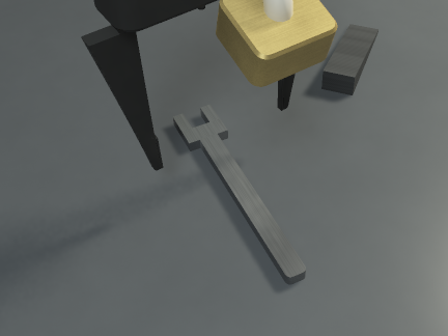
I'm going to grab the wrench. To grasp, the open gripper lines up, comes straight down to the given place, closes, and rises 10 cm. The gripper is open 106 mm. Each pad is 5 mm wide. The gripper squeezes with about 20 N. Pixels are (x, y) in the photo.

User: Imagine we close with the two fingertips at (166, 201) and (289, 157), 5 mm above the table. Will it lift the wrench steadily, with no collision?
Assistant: Yes.
